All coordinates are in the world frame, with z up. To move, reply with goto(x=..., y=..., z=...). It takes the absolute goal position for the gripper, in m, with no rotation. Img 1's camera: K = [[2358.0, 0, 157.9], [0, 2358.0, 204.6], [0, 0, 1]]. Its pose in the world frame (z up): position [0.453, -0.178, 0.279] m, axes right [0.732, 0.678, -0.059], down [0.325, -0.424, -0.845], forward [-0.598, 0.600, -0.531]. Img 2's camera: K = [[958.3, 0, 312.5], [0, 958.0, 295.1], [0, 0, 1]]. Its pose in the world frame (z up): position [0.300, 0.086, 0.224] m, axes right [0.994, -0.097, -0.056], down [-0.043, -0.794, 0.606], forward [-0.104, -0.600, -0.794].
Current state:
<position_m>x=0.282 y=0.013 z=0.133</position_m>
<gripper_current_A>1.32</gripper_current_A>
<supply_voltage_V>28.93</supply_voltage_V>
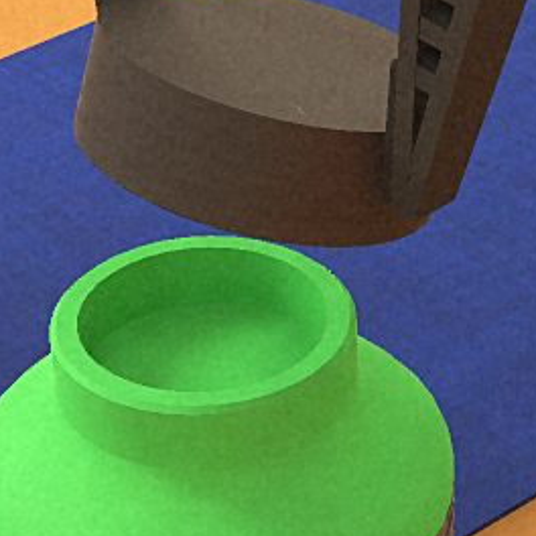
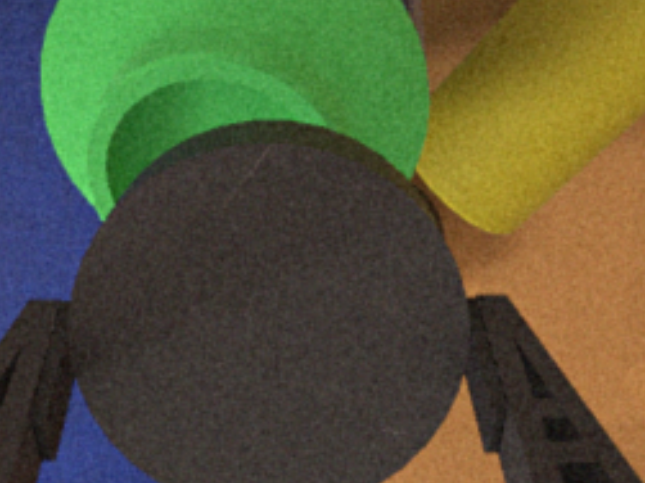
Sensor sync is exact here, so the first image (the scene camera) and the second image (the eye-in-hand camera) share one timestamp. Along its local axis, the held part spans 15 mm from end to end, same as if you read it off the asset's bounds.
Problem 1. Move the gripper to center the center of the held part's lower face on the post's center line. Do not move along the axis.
goto(x=0.270, y=0.014, z=0.133)
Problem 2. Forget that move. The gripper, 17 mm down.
goto(x=0.282, y=0.013, z=0.116)
